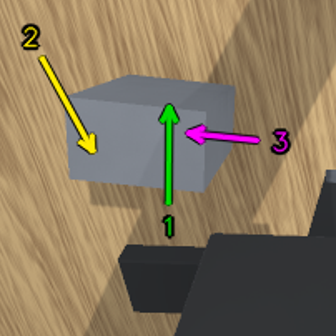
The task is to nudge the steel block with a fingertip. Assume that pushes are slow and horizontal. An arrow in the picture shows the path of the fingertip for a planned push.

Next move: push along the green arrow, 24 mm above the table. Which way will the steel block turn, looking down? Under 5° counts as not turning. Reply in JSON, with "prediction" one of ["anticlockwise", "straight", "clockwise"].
{"prediction": "straight"}
